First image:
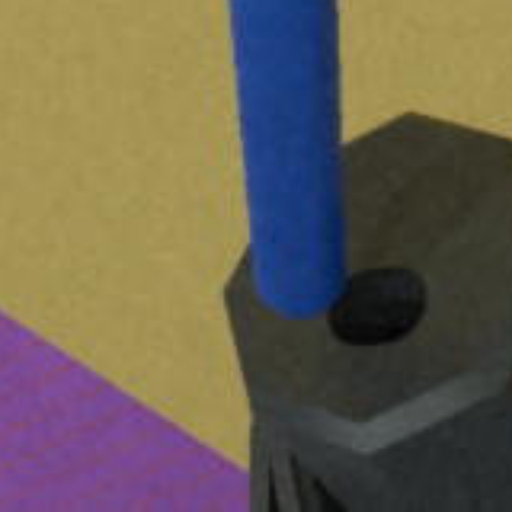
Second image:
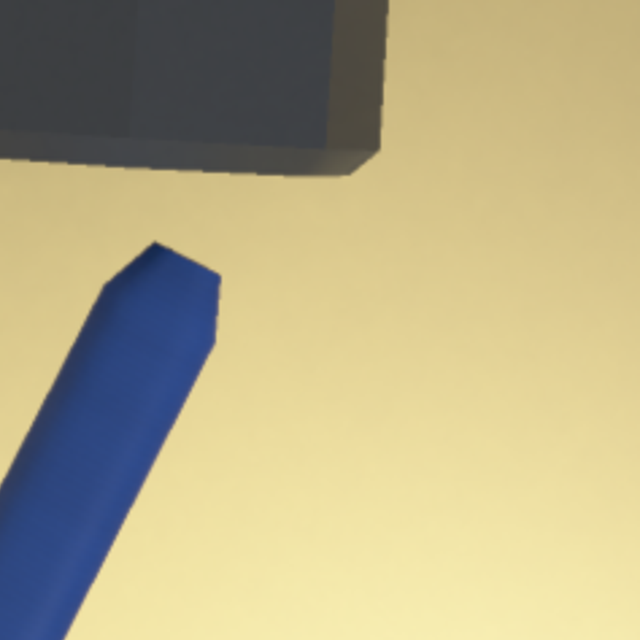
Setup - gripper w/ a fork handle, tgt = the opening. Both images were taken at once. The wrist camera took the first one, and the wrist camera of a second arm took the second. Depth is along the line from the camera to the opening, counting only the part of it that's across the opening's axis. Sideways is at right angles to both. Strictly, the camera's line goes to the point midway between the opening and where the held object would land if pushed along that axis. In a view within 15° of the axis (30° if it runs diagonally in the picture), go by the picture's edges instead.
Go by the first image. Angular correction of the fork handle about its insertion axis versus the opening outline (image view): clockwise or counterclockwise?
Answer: clockwise

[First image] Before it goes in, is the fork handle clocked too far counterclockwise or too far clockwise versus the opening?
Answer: counterclockwise

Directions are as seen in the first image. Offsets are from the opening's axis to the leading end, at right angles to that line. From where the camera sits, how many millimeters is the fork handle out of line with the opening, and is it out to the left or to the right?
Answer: 4.6 mm, to the left

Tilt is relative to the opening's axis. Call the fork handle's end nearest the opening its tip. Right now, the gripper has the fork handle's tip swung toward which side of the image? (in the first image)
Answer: Left

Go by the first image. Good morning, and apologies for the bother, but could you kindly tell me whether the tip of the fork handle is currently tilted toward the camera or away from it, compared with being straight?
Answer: Away
